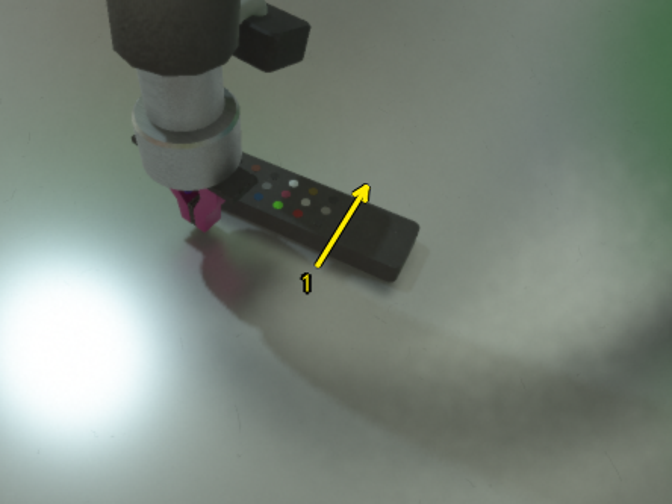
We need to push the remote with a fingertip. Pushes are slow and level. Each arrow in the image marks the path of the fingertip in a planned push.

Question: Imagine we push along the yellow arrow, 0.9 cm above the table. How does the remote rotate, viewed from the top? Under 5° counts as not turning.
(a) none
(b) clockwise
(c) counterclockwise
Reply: c
